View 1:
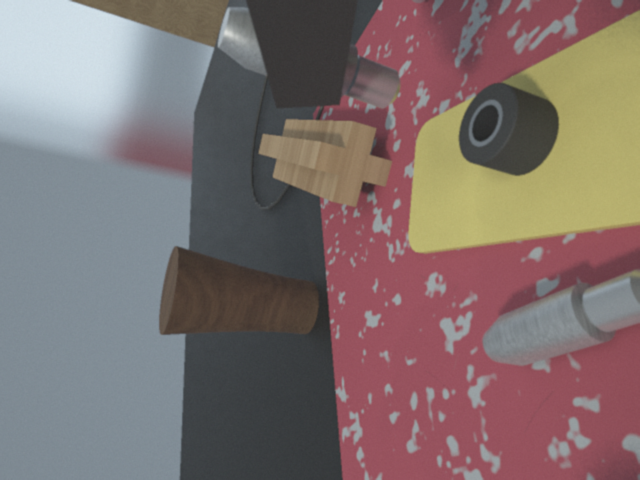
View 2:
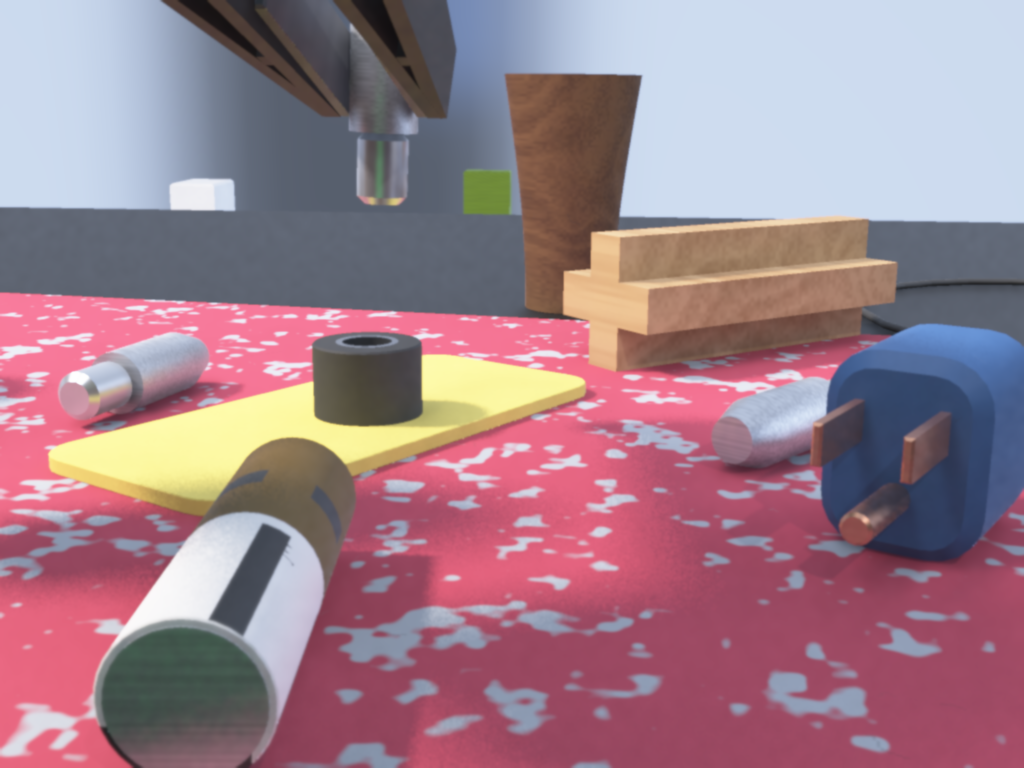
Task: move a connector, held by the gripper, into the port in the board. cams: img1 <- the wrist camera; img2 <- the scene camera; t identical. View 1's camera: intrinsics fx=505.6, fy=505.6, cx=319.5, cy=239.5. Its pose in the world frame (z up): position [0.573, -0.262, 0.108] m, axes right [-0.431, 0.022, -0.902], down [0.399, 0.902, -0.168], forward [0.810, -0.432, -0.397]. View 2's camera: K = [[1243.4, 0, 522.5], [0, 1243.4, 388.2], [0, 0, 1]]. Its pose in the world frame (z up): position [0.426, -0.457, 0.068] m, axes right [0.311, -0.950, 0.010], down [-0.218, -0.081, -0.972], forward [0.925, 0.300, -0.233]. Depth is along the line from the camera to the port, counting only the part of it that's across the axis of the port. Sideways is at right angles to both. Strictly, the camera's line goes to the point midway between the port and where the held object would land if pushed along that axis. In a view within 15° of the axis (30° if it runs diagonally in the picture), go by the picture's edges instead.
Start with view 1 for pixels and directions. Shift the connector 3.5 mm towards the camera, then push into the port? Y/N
Yes. It's already straight, so go ahead.

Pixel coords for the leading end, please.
(393, 90)

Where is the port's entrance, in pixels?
(485, 123)

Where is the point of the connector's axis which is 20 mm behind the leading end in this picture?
(322, 64)

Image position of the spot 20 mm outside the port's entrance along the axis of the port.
(424, 103)

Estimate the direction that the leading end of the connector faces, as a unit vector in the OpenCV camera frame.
[0.90, 0.21, 0.38]

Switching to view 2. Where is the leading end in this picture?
(381, 203)

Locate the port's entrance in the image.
(367, 341)

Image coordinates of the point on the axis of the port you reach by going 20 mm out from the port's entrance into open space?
(365, 243)

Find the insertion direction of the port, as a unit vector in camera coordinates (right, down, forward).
[-0.01, 0.97, 0.23]

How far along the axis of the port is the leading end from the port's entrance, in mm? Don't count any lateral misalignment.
28.0 mm

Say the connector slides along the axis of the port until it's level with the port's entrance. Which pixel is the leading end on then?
(384, 340)

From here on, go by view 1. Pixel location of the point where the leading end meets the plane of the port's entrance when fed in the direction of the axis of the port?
(478, 119)

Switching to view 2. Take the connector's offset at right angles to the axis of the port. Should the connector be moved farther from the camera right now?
No

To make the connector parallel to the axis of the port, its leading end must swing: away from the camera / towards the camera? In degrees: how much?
1° towards
